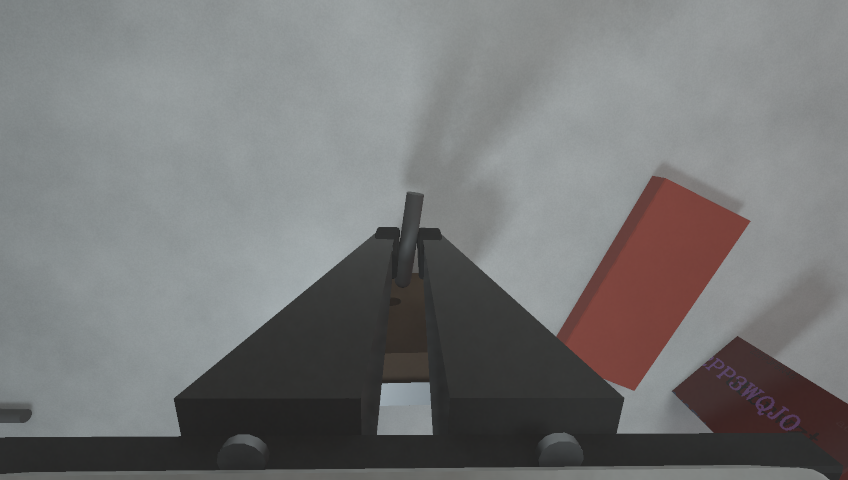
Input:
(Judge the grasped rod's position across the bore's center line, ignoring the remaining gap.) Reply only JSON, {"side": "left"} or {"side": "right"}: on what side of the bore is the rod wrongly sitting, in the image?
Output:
{"side": "right"}

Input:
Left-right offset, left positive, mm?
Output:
-4.4 mm

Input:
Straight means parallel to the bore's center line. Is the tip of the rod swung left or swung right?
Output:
It's swung left.

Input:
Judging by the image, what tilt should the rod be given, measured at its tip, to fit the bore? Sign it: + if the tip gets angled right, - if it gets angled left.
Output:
8.5°
